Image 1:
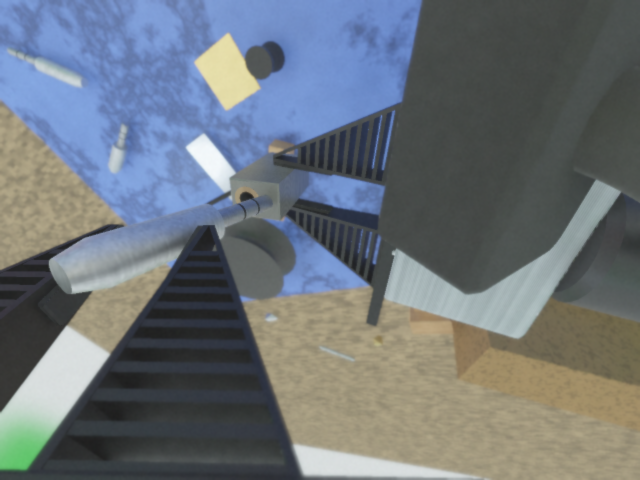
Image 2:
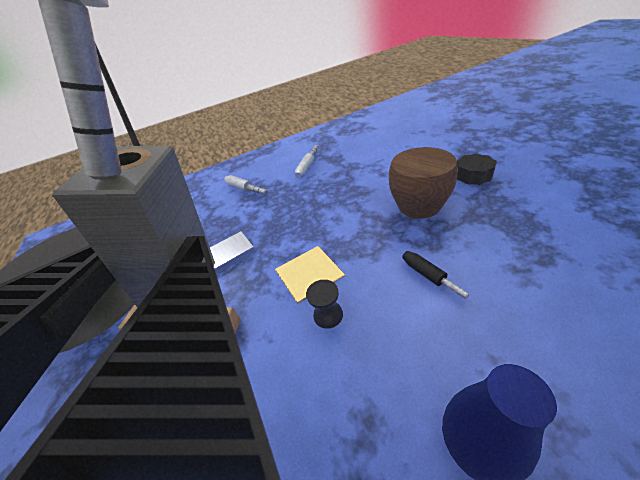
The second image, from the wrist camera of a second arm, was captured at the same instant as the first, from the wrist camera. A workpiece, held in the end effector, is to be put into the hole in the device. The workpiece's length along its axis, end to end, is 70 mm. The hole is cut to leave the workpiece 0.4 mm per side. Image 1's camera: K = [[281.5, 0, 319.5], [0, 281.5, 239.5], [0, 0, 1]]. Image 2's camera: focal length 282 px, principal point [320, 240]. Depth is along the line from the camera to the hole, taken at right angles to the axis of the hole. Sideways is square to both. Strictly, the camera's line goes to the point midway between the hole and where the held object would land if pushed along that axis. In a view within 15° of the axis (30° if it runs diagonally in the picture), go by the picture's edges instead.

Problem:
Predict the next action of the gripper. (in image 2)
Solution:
Tilt the workpiece's rear end 14° left and 8° to the near side, pivoting on its leading end. Move the workpiece 5 mm right and 8 mm to the far side. Then guide it straight in.
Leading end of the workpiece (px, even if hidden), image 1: [267, 201]
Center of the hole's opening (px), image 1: [247, 199]
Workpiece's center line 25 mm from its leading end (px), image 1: [222, 218]
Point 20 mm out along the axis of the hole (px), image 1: [222, 220]
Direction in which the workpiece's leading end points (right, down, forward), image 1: [0.47, -0.34, 0.81]
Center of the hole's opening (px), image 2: [124, 159]
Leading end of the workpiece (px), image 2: [104, 176]
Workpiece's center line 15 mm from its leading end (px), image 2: [86, 98]
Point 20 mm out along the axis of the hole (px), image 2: [76, 61]
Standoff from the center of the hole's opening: 1 mm
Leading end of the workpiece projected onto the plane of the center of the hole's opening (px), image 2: [106, 179]
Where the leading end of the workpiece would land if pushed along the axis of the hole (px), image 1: [268, 201]

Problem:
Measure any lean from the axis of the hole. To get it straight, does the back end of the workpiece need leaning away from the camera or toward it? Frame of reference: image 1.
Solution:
Toward the camera
